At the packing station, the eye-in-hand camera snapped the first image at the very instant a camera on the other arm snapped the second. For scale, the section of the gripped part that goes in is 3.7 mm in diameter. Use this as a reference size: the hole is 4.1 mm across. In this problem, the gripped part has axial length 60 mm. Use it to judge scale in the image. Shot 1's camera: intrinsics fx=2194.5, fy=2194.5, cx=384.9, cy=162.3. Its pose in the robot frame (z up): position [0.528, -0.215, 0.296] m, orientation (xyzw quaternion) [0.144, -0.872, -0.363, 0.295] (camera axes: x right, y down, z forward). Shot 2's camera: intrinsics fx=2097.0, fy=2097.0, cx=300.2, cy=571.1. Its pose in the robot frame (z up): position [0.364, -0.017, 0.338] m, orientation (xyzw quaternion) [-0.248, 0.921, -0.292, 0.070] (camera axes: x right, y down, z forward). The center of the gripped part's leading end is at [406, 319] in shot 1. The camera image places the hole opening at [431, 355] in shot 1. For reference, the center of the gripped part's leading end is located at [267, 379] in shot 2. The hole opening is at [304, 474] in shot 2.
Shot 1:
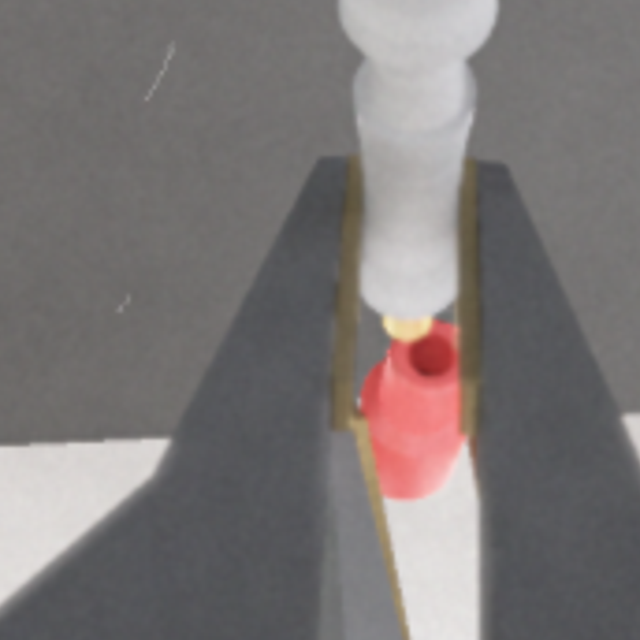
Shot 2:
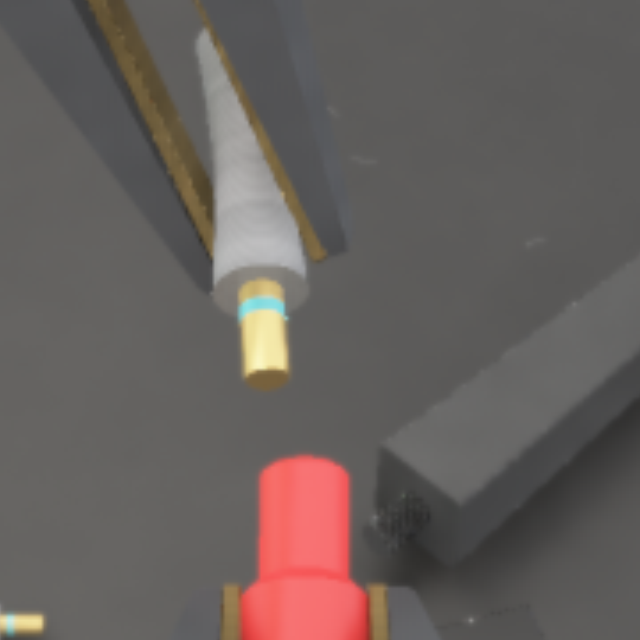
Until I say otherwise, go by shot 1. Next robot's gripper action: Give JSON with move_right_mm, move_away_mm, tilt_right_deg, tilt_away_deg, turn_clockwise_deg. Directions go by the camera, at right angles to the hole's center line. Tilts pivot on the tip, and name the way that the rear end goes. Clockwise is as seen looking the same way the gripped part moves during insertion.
{"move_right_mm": 2.7, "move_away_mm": 1.4, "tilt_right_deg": 5, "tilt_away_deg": 0, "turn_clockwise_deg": 0}
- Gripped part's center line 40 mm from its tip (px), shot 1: [416, 48]
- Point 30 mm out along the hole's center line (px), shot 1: [479, 192]
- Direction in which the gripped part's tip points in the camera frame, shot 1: [-0.01, 0.49, 0.87]
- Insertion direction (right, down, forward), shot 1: [-0.10, 0.46, 0.88]
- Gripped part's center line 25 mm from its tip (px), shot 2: [248, 132]
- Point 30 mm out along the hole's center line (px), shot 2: [304, 154]
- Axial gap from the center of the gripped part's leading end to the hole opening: 0.88 cm
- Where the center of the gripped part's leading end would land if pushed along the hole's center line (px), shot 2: [266, 477]
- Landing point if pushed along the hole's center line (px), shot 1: [395, 362]
